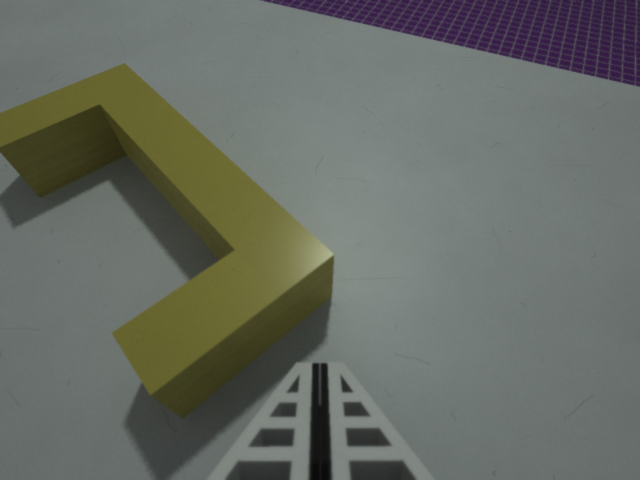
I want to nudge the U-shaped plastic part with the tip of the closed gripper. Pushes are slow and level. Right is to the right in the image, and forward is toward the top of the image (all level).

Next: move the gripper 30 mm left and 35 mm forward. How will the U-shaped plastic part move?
It slides along with almost no turn.
